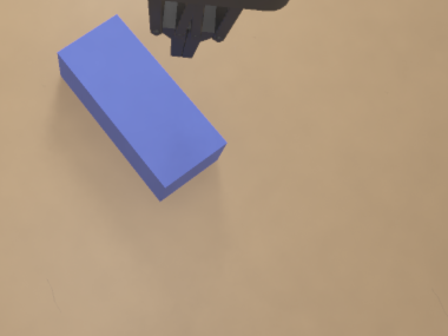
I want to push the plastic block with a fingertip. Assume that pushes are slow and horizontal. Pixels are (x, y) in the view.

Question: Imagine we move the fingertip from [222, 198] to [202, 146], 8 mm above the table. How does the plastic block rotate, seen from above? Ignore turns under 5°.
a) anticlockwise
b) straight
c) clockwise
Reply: a
